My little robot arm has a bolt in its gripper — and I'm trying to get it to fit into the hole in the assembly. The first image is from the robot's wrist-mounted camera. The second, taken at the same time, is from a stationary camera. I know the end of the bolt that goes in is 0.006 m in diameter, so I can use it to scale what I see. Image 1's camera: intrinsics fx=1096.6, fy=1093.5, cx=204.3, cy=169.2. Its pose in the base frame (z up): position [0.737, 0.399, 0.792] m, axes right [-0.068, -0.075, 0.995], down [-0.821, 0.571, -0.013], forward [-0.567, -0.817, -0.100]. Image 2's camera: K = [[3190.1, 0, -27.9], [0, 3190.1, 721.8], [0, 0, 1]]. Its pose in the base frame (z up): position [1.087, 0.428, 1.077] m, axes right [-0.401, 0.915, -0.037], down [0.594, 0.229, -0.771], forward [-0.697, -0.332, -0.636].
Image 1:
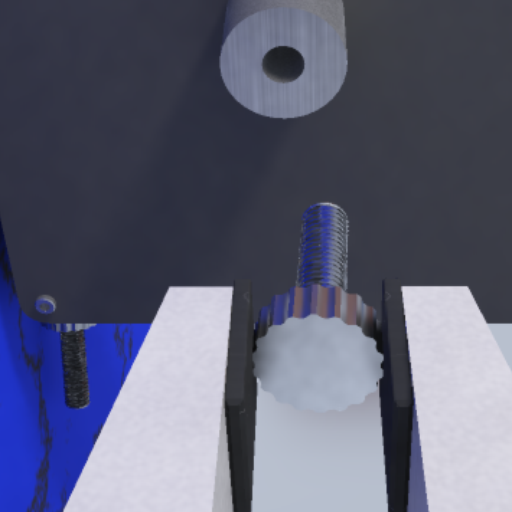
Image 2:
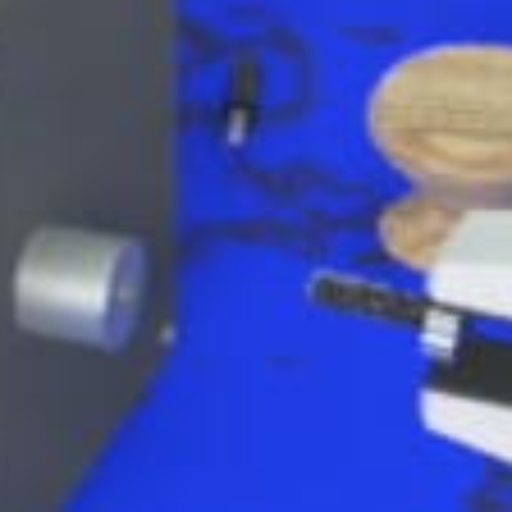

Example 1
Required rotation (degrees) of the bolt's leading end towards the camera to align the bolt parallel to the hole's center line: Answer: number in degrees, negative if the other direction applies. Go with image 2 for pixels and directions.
0
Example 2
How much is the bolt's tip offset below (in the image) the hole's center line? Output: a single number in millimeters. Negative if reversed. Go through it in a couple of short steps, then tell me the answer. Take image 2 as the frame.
Leading end at (313, 285), hole at (124, 294)
Gap along the axis ≈ 31.9 mm
Pushed straight in, it lands at (134, 251)
Its miss has a component of 44.3 px up in the image
Scale that way ≈ 5.95 px/mm
Offset = 44.3 / 5.95 = 7.4 mm
So: -7.4
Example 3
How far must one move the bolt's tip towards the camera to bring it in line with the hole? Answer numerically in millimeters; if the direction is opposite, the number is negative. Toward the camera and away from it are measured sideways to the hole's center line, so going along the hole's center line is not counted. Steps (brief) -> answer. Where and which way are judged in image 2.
Image 2: leading end at (313, 285), hole at (124, 294)
Image 1: leading end at (324, 219), hole at (283, 64)
Let g be the gap along the axis, d the offset away from image 2's camera, and s the offset downward in image 2
s ≈ -7.5 mm
In image 2 it looks 30.5 mm out along the axis: 0.95 g + 0.32 d = 30.5
In image 1 it looks 19.6 mm out along the axis: 0.49 g + 0.75 d - 0.44 s = 19.6
Solving: g = 31.8 mm, d = 1.0 mm
So: +1.0
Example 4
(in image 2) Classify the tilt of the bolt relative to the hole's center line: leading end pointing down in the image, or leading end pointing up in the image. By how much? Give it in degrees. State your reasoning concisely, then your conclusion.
Leading end at (313, 285)
20 mm back along its center line: (427, 314)
If it were straight, that would be at (428, 308)
The difference has a component of 6.5 px down in the image
At about 6.15 px/mm, that's 6.5 / 6.15 = 1.1 mm
Its rear end leans asin(1.1 / 20) = 3° that way, so its leading end points up in the image
So: 3° up
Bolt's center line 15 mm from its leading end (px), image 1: (320, 295)
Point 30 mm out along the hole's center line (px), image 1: (279, 180)
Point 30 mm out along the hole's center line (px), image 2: (291, 327)
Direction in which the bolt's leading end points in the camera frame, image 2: [-0.91, -0.28, 0.32]
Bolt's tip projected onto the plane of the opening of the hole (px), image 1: (321, 92)
